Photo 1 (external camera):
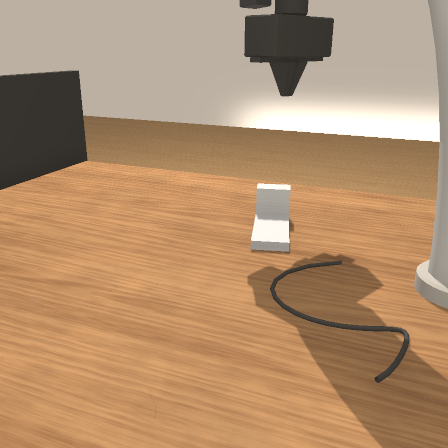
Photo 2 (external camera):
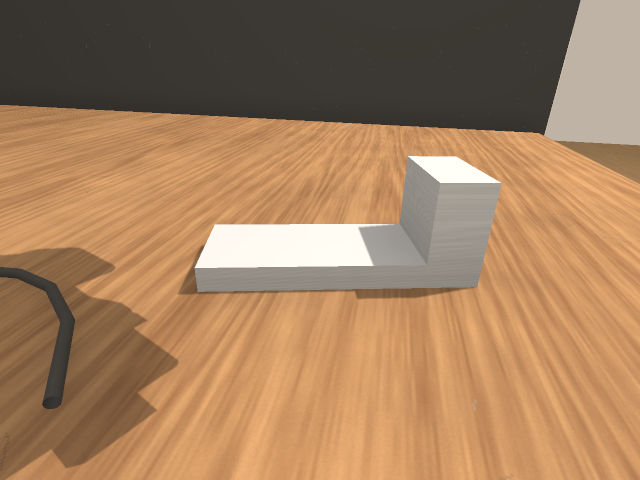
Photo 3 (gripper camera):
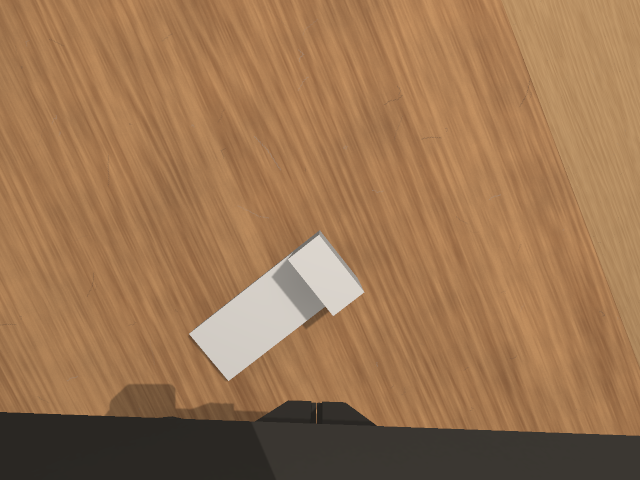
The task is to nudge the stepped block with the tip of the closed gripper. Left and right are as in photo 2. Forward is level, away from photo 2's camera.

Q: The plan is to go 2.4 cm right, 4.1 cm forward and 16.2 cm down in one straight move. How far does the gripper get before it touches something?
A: About 13.7 cm
